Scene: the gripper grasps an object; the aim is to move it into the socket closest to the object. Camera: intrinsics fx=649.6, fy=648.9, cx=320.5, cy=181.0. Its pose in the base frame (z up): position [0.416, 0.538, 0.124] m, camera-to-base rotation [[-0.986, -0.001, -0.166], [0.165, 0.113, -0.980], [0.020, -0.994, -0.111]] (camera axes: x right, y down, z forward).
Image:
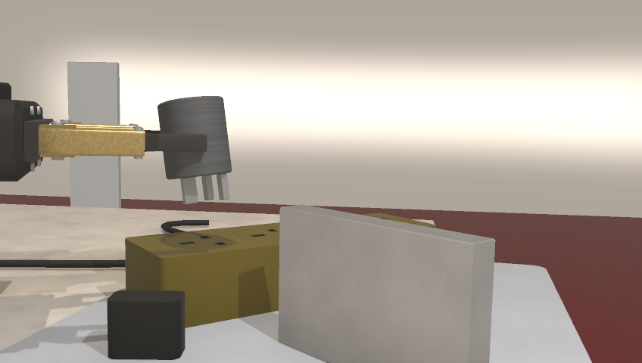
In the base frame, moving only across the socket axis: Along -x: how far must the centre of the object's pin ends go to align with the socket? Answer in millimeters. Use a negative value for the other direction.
-2.6

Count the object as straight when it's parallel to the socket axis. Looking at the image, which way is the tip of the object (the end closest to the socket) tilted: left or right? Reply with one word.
right

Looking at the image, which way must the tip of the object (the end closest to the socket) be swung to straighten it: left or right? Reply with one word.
left

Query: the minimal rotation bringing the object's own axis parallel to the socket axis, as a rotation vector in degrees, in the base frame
[-5, -7, 0]

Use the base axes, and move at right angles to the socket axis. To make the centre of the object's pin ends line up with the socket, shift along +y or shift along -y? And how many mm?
Can't tell exactly from this view: probably between 12.0 mm -y and 1.0 mm +y. I'd look again from closer, or from another side.

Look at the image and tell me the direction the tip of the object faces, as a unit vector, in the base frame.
[-0.12, 0.09, -0.99]

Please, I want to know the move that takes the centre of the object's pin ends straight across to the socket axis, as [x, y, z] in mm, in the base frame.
[2.6, -5.0, 0.0]

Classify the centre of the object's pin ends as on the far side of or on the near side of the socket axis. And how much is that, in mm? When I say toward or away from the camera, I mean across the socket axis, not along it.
Hard to tell from this view: somewhere between 11.0 mm to the near side and 2.0 mm to the far side. I'd look again from closer, or from another side.

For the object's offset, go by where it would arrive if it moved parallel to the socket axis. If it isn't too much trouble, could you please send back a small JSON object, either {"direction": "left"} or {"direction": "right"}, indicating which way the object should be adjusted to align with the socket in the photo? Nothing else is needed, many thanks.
{"direction": "left"}

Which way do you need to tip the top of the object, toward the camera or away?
toward

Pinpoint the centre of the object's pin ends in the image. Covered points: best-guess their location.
(202, 201)

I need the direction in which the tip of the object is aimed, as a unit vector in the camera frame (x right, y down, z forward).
[0.11, 0.99, 0.04]

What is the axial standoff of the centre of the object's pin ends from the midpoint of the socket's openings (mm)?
25.6

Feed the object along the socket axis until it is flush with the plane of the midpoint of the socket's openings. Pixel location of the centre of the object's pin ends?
(202, 243)
